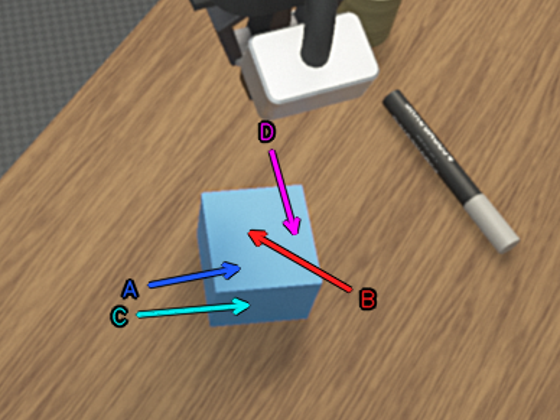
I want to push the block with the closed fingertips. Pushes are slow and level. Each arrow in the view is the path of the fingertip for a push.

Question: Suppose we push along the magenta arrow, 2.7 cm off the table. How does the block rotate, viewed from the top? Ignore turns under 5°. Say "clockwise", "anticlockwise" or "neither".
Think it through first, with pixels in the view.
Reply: The push goes from (271, 151) to (294, 232).
In the view, it goes mostly down.
The center of mass is at (255, 256).
The push's line passes right of the center of mass.
Pushing down, right of the center of mass, turns it clockwise.
Answer: clockwise
